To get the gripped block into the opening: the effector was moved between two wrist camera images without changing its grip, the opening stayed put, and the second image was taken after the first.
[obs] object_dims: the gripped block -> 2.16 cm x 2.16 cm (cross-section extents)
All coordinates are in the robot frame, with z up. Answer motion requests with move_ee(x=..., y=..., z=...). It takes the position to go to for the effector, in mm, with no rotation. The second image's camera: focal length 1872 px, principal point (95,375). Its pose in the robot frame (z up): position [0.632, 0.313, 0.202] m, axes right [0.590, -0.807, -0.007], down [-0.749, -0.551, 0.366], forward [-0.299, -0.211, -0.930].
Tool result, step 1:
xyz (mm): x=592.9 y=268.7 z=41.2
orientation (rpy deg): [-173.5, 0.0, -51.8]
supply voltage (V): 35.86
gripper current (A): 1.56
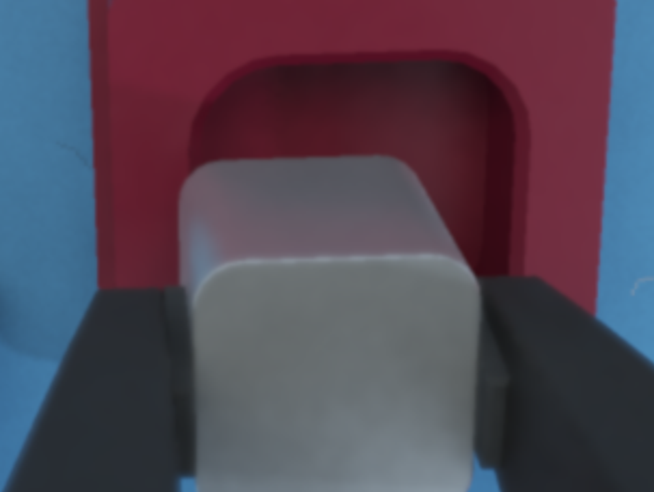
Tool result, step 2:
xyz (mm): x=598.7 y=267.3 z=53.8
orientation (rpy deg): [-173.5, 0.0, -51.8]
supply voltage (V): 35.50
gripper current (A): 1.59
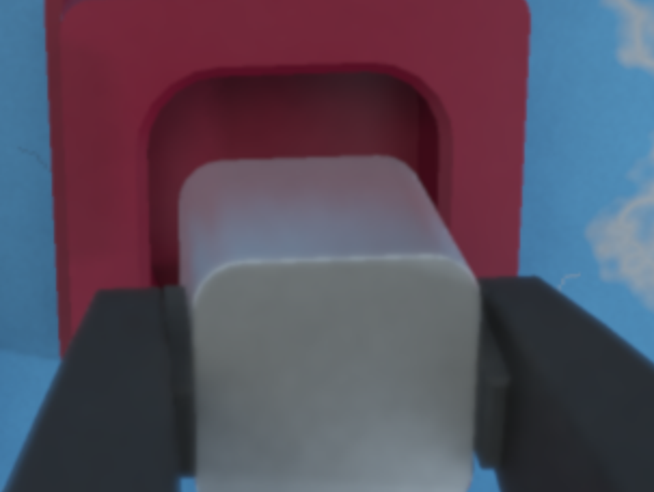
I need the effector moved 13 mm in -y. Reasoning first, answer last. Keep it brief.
Now at x=598.7 y=267.3 z=53.8
Move by x=0.0 y=-13.0 z=0.0
x: 598.7 + 0.0 = 598.7
y: 267.3 - 13.0 = 254.3
z: 53.8 + 0.0 = 53.8
So: move_ee(x=598.7, y=254.3, z=53.8)
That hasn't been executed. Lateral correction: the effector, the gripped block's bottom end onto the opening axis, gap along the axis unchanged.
move_ee(x=599.3, y=266.4, z=53.8)
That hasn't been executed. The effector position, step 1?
x=592.9 y=268.7 z=41.2
